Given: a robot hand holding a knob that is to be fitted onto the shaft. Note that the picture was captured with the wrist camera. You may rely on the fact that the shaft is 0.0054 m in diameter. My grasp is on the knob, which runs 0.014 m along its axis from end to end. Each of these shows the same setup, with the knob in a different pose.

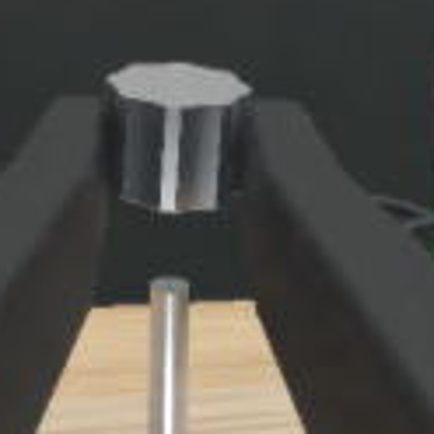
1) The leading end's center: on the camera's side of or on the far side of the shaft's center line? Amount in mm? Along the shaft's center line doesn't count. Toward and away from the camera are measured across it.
camera's side, 4.8 mm

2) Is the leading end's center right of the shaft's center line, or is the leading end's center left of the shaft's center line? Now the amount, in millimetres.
right, 0.2 mm

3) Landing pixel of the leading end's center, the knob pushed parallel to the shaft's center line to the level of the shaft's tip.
[170, 299]

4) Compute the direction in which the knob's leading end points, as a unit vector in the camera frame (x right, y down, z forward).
[-0.05, 0.98, 0.22]

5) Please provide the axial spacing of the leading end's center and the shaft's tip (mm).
15.6 mm

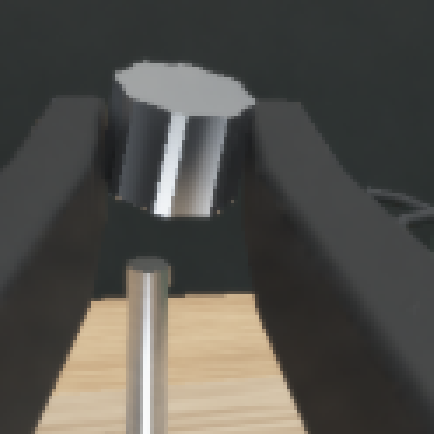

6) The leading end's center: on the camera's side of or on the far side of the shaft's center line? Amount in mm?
far side, 2.7 mm

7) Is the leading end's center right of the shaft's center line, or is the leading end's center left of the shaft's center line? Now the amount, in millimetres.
right, 2.4 mm

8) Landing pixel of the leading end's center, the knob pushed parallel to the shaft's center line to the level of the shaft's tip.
[166, 257]

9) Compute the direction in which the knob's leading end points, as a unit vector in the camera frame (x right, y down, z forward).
[-0.15, 0.95, 0.26]

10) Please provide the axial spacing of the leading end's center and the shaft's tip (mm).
9.7 mm

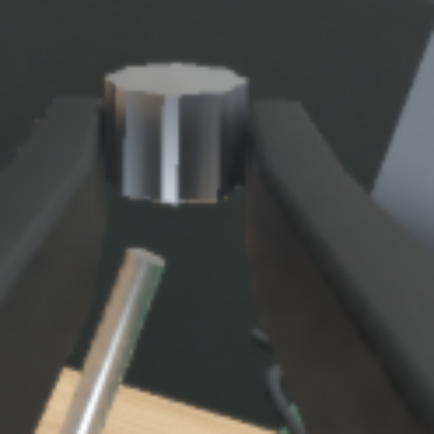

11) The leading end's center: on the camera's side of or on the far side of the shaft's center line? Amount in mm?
camera's side, 3.5 mm

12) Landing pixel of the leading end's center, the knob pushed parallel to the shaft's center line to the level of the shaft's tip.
[144, 263]

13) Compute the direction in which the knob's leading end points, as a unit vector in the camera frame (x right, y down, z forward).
[0.00, 0.99, 0.13]

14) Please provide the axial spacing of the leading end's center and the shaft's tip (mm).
11.3 mm

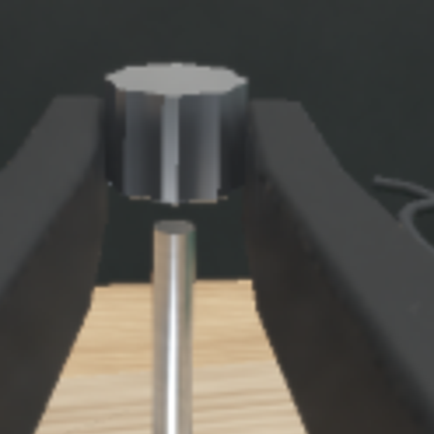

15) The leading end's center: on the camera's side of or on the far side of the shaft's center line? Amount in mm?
0.0 mm

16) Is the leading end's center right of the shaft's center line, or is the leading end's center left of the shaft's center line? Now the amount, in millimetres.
0.0 mm

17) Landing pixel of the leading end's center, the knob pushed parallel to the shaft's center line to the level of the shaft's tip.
[174, 227]

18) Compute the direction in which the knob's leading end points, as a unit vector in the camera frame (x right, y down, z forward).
[0.00, 0.99, 0.13]

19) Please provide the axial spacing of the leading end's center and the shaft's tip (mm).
6.1 mm

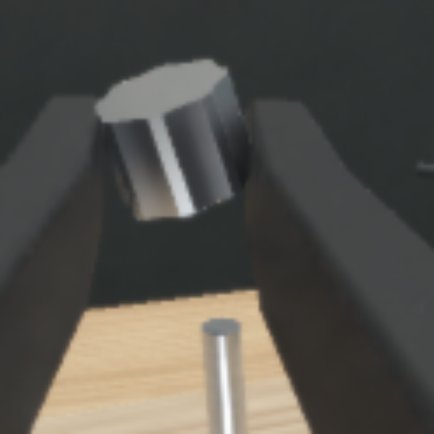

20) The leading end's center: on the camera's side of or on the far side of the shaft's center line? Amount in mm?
camera's side, 2.4 mm

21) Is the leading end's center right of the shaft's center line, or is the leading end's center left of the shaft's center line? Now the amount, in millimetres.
left, 2.5 mm

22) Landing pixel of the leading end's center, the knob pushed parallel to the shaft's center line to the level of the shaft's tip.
[202, 335]

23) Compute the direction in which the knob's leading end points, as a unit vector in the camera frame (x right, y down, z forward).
[0.32, 0.92, 0.21]

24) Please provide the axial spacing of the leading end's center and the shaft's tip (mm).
20.8 mm

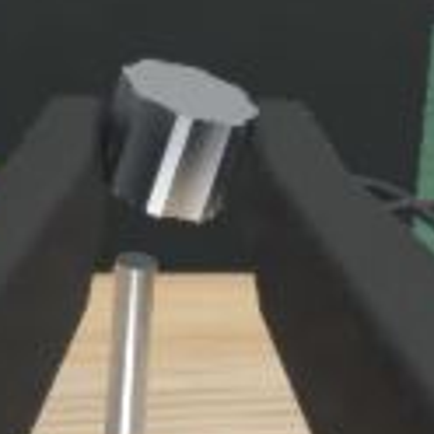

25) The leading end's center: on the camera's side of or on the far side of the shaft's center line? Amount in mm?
far side, 1.3 mm

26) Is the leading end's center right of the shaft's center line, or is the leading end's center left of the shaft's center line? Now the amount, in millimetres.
right, 2.5 mm

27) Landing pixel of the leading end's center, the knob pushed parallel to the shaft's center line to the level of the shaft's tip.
[154, 258]

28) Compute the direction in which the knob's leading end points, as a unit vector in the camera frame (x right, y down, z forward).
[-0.28, 0.92, 0.27]

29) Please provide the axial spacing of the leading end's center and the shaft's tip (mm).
10.0 mm
